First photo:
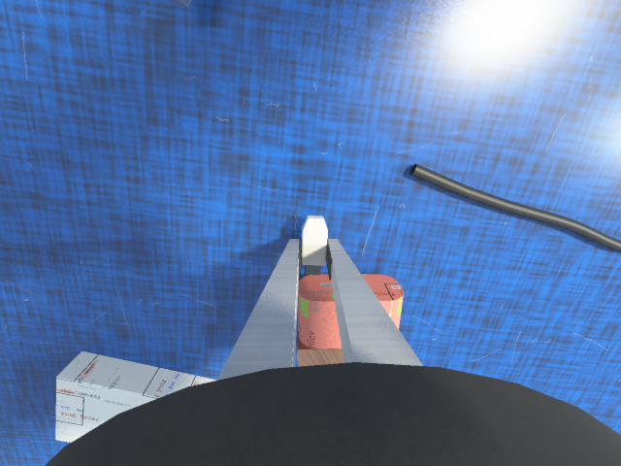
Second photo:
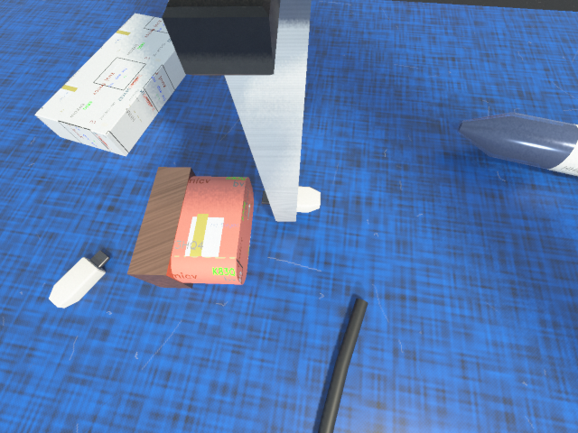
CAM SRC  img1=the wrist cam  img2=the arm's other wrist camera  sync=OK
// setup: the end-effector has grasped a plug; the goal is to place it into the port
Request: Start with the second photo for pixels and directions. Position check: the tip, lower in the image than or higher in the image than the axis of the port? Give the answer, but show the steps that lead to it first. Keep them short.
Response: Tip at [262, 197], port at [248, 211]
Gap along the axis ≈ 6.7 mm
Pushed straight in, it lands at [250, 197]
Its miss has a component of 14.5 px toward the top of the picture
Scale that way ≈ 1.85 px/mm
Offset = 14.5 / 1.85 = 7.8 mm
So: Higher
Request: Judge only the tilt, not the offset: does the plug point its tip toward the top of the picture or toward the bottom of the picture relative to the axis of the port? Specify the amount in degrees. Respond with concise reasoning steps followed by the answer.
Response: Tip at [262, 197]
30 mm back along its center line: [317, 200]
If it were straight, that would be at [317, 198]
The difference has a component of 1.9 px toward the bottom of the picture
At about 1.85 px/mm, that's 1.9 / 1.85 = 1.0 mm
Its rear end leans asin(1.0 / 30) = 2° that way, so its tip points toward the top of the picture
So: 2° up
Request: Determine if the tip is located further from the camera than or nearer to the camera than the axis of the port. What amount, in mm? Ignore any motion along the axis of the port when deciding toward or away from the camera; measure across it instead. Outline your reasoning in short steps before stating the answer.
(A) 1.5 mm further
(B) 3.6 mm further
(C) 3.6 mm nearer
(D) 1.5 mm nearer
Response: The second photo: tip at [262, 197], port at [248, 211]
The first photo: tip at [312, 274], port at [328, 284]
Let g be the gap along the axis, d the offset away from the second photo's camera, and s the offset downward in the second photo
s ≈ -7.8 mm
In the second photo it looks 7.2 mm out along the axis: 0.98 g + 0.19 d + 0.01 s = 7.2
In the first photo it looks -8.5 mm across the axis (right is positive): -0.54 d + 0.84 s = -8.5
Solving: g = 6.7 mm, d = 3.6 mm
So: B
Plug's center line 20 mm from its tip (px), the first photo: [314, 238]
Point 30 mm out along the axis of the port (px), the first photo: [330, 231]
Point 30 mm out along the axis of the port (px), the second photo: [305, 212]
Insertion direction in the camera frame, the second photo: [-1.00, -0.02, 0.04]
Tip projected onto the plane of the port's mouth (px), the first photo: [312, 285]
